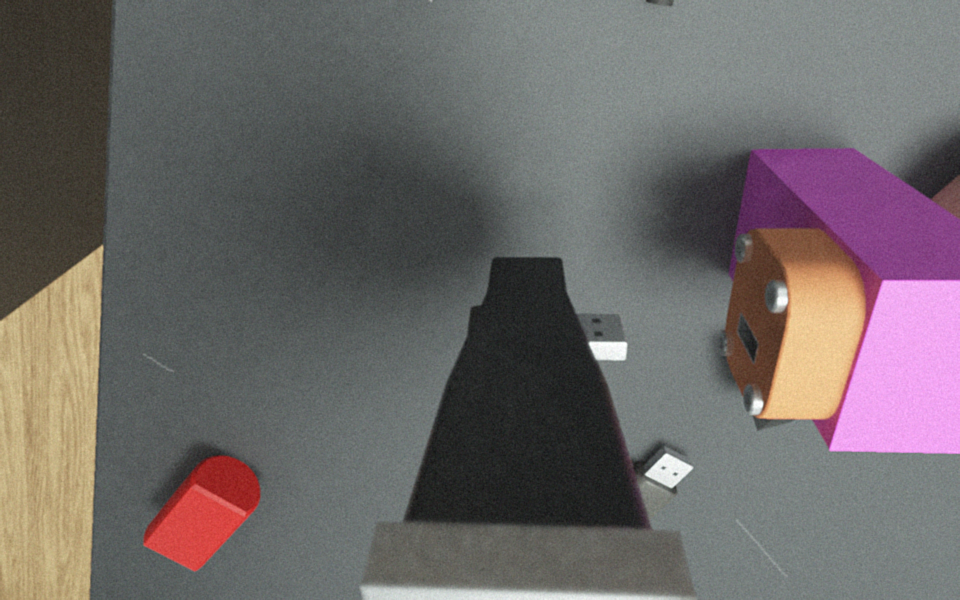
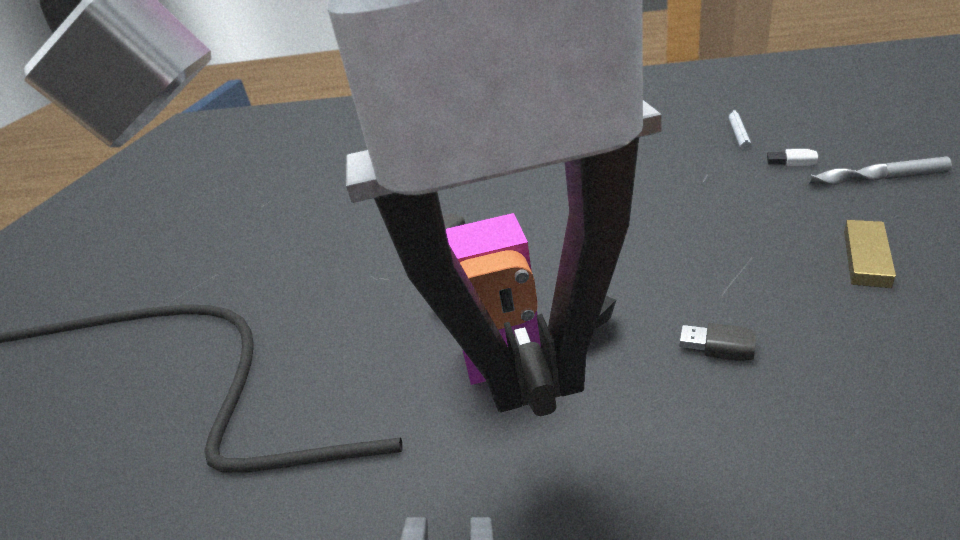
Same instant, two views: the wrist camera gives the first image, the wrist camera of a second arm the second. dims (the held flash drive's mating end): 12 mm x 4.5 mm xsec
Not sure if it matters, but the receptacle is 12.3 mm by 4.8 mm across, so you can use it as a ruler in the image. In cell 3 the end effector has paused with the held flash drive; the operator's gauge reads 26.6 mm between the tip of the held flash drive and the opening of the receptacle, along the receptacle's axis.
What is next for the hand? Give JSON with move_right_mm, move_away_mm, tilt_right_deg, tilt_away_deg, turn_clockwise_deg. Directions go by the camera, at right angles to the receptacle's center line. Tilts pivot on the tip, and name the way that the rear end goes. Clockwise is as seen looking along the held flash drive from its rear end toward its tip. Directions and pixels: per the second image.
{"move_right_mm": 0.0, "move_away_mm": 0.0, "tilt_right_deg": 0, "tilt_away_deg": 0, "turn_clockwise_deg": 0}
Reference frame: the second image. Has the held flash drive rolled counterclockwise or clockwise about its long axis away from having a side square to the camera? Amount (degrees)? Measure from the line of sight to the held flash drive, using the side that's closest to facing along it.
8.4° clockwise
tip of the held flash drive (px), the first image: [622, 336]
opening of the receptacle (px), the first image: [747, 337]
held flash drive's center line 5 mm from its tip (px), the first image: [599, 336]
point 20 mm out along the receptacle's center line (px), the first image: [653, 336]
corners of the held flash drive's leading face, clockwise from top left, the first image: [620, 313], [627, 342], [625, 360], [618, 330]
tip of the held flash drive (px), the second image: [521, 339]
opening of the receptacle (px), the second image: [506, 300]
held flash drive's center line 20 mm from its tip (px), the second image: [534, 374]
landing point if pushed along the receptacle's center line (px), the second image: [506, 300]
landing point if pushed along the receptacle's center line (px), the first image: [747, 337]
